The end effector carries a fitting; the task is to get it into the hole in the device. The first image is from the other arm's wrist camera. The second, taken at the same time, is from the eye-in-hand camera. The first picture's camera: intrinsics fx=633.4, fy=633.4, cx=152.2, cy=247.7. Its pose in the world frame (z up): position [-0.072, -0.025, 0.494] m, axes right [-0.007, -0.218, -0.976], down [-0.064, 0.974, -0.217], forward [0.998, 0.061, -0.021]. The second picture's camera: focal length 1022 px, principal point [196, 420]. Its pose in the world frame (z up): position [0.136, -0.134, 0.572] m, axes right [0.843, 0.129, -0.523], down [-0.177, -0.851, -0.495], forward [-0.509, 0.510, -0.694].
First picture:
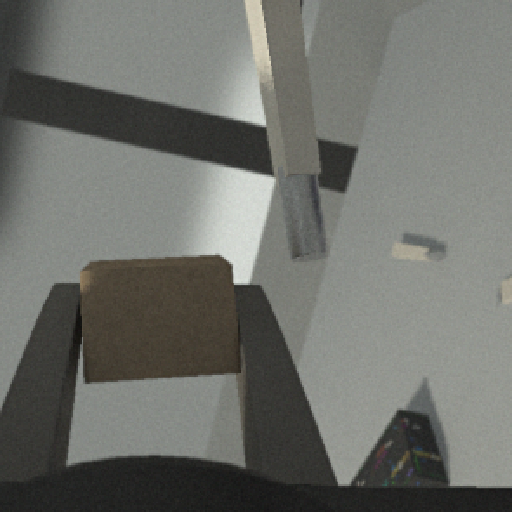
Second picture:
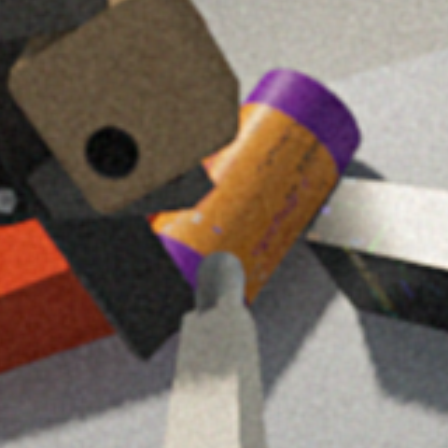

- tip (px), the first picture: [309, 258]
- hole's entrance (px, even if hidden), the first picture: [177, 263]
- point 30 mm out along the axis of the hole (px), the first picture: [167, 115]
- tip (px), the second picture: [220, 271]
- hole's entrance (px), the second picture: [112, 153]
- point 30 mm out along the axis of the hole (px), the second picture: [87, 241]
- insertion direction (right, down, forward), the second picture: [0.05, -0.61, 0.79]
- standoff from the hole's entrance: 0.3 mm
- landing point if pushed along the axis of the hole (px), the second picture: [220, 270]
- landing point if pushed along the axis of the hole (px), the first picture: [309, 259]

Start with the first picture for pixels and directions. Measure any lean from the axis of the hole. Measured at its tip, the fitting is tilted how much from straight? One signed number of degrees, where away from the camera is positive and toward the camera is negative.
-2°

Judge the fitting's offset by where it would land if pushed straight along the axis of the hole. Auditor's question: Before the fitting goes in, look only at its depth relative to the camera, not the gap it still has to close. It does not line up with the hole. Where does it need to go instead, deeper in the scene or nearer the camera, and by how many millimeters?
Nearer the camera, 9.8 mm

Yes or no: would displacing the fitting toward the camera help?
Yes

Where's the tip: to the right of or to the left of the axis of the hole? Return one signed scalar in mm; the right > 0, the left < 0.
25.6

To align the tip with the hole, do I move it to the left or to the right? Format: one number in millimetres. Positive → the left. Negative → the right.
25.6

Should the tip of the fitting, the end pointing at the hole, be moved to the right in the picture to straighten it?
No

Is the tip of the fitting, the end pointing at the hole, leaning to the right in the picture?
Yes

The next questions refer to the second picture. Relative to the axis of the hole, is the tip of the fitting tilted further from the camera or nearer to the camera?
further

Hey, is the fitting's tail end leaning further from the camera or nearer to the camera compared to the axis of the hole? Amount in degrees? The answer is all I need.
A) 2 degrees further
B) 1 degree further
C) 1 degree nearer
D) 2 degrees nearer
D

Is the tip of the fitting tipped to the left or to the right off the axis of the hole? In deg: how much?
1 degree left
